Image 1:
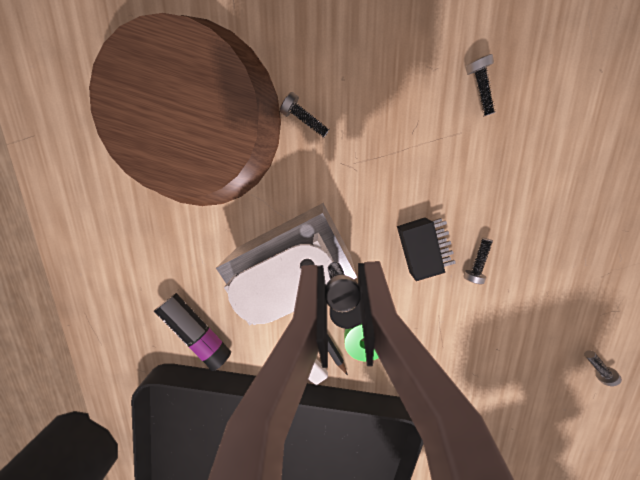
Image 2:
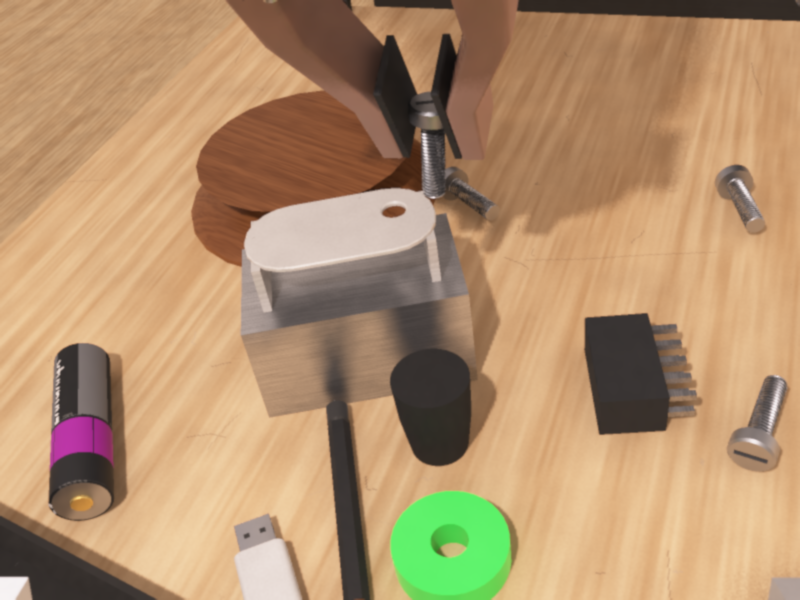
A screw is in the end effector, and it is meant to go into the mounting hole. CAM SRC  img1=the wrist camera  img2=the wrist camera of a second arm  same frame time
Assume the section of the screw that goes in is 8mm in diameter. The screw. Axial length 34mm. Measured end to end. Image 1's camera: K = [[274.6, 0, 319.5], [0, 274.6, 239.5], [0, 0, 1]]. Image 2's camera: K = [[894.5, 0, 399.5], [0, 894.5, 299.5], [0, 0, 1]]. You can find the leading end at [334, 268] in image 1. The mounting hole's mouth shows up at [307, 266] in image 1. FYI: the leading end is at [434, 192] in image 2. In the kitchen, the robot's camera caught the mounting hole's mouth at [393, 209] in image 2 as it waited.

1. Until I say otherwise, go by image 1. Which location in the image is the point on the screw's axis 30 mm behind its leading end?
[342, 292]
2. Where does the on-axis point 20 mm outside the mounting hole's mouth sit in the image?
[304, 280]
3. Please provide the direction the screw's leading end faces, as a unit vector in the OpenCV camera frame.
[-0.06, -0.24, 0.97]
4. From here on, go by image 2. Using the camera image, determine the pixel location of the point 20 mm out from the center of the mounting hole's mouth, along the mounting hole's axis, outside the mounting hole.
[385, 161]
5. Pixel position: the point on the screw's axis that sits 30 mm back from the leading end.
[432, 113]
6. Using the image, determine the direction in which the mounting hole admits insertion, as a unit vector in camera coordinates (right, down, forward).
[0.13, 0.74, 0.66]
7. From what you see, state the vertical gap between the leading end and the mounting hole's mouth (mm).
7.9 mm
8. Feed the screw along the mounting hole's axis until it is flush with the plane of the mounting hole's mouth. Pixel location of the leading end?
[436, 211]
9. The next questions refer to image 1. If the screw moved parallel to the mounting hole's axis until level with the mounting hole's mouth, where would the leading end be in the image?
[334, 263]
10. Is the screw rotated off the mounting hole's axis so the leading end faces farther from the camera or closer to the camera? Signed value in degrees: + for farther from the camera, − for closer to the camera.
+2
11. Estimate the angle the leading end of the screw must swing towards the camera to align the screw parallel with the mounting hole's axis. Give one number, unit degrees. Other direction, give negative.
+2
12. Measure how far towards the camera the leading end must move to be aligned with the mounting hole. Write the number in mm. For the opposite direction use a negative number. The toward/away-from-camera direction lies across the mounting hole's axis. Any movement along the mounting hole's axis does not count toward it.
-2.6
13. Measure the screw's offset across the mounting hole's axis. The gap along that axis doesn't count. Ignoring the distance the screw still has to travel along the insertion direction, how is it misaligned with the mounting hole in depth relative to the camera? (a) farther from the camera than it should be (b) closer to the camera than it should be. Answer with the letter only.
b
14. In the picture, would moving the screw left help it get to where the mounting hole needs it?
Yes
